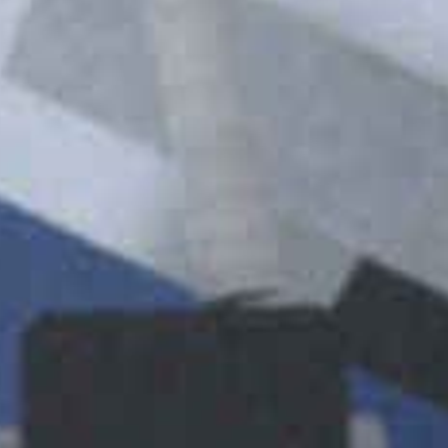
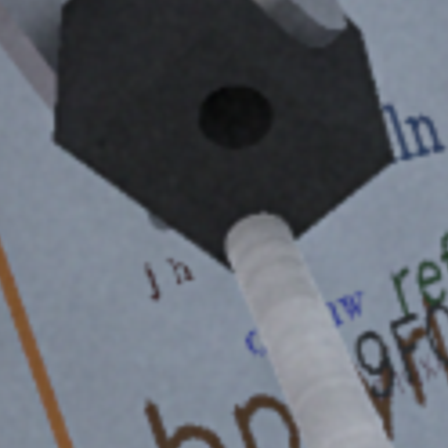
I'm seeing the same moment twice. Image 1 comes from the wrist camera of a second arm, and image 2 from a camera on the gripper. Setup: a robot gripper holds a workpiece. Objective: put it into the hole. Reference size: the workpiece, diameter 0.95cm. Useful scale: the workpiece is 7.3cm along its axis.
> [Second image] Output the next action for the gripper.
Swing the workpiece's tail end 10.8° to the left, pivoting on its tip. Shift the workpiece 1.0 mm to the left and 20.1 mm nearer to the camera. Then push it straight in.
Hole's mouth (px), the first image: (130, 309)
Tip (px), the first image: (243, 297)
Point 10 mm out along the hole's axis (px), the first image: (128, 209)
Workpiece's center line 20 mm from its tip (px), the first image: (212, 126)
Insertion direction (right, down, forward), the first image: [0.03, 1.00, -0.08]
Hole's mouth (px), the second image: (235, 117)
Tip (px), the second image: (258, 241)
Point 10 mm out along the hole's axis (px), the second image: (241, 161)
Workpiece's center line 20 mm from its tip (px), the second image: (298, 332)
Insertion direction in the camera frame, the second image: [-0.18, -0.66, 0.73]
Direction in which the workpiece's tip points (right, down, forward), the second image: [-0.36, -0.63, 0.69]
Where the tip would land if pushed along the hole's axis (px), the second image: (257, 236)
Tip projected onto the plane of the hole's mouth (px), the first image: (243, 306)
